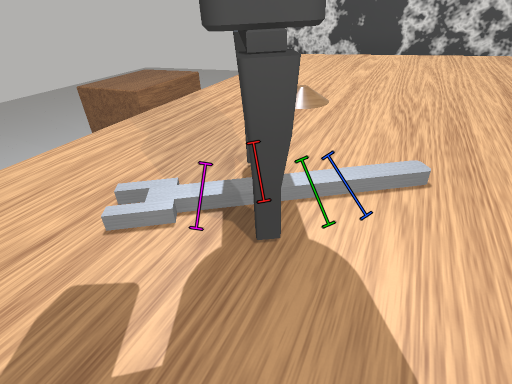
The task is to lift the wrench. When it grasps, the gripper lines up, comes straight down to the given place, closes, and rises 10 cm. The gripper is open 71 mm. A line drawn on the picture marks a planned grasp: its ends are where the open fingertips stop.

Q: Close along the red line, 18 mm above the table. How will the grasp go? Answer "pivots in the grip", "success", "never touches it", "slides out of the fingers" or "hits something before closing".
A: never touches it
